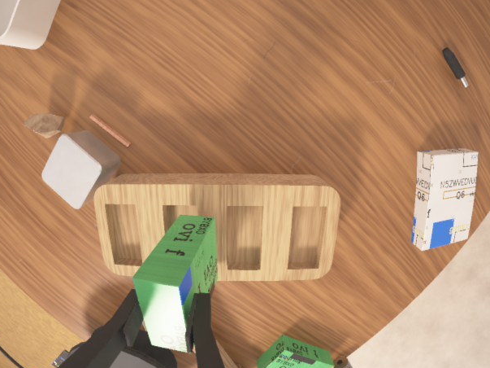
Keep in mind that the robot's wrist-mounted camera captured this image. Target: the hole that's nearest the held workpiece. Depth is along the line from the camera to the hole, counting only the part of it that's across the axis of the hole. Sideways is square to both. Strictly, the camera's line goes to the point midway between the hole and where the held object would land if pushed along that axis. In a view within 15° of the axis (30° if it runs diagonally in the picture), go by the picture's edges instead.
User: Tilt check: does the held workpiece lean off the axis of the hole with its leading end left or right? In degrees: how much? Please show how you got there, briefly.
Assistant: Leading end at [199, 247]
50 mm back along its center line: [173, 300]
If it were straight, that would be at [187, 294]
The difference has a component of 11.9 px left
At about 2.07 px/mm, that's 11.9 / 2.07 = 5.7 mm
Its rear end leans asin(5.7 / 50) = 7° that way, so its leading end points right
Answer: right, 7°
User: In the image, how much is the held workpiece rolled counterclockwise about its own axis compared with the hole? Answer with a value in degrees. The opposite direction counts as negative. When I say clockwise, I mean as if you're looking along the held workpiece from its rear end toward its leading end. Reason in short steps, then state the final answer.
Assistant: Across its leading end, its midline runs from [184, 246] to [215, 249]
Matched to the hole, that would run from [184, 245] to [215, 249]
So it's rolled about 1° counterclockwise
Answer: 1
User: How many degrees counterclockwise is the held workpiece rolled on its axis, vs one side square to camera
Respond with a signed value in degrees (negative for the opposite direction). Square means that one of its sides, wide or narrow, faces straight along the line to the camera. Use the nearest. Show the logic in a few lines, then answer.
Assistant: Across its leading end, its midline runs from [184, 246] to [215, 249]
Square to the camera, that would run from [185, 240] to [214, 255]
So it's rolled about 26° counterclockwise
Answer: 26
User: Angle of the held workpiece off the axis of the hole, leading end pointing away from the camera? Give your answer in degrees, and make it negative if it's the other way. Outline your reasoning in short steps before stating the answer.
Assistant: Leading end at [199, 247]
50 mm back along its center line: [173, 300]
If it were straight, that would be at [187, 294]
The difference has a component of 11.1 px away from the camera
At about 1.57 px/mm, that's 11.1 / 1.57 = 7.1 mm
Its rear end leans asin(7.1 / 50) = 8° that way, so its leading end points toward the camera
Answer: -8
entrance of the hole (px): [181, 238]
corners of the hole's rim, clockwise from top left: [162, 205], [197, 205], [200, 269], [168, 268]
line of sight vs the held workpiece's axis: 36°
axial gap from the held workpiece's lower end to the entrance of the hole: 6.6 mm
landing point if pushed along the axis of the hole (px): [201, 243]
